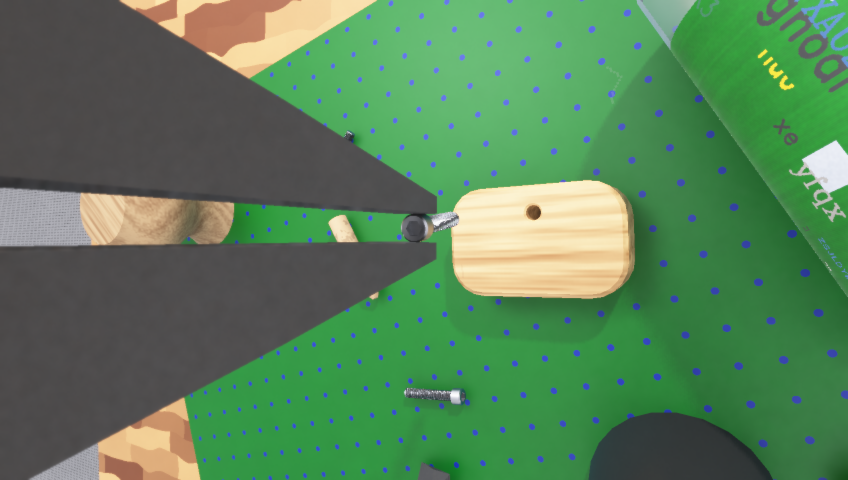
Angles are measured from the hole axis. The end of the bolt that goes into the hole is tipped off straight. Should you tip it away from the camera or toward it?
toward

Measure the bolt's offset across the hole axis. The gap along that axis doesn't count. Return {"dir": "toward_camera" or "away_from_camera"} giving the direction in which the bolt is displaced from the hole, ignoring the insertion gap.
{"dir": "away_from_camera"}

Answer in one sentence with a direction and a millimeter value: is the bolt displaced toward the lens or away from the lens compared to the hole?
It is displaced 7.1 mm away from the lens.

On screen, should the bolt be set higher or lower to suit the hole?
higher

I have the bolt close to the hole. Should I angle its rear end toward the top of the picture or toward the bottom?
Top

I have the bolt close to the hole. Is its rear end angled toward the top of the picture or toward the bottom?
Bottom
